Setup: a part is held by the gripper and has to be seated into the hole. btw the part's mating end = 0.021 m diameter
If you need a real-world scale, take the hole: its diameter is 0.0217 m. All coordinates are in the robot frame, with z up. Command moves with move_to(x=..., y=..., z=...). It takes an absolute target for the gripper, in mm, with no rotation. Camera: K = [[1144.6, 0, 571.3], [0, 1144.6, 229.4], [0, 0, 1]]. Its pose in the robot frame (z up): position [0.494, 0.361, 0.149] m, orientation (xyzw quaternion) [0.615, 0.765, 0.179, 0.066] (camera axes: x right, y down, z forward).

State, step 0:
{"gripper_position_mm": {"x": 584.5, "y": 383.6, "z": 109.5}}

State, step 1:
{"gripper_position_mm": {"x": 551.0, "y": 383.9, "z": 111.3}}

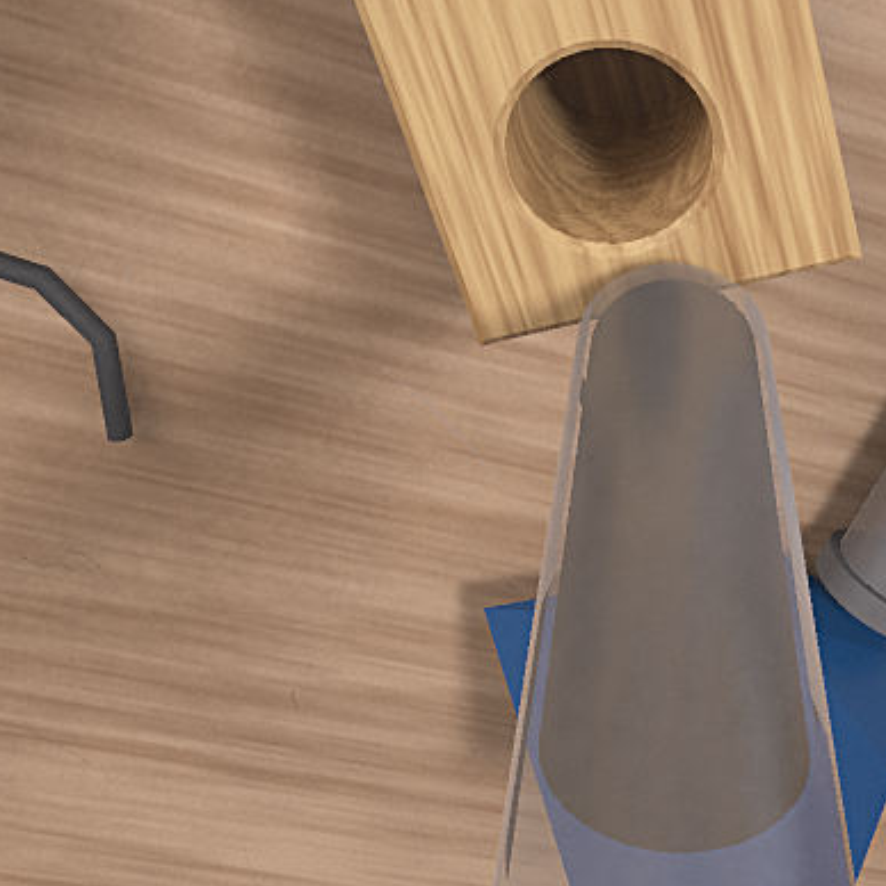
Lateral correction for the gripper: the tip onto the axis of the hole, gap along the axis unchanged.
move_to(x=531.6, y=371.6, z=111.1)
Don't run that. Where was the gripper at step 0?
{"x": 584.5, "y": 383.6, "z": 109.5}
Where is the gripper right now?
{"x": 551.0, "y": 383.9, "z": 111.3}
